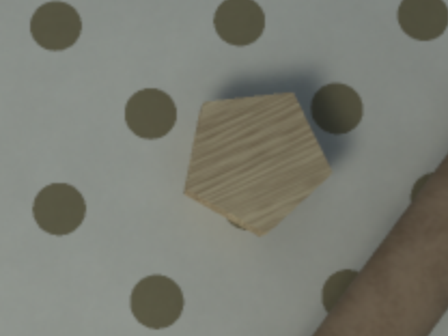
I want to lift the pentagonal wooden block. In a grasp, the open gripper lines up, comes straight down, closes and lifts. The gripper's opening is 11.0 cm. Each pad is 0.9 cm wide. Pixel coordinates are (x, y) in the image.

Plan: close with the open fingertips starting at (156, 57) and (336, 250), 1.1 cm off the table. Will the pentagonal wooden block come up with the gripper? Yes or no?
Yes
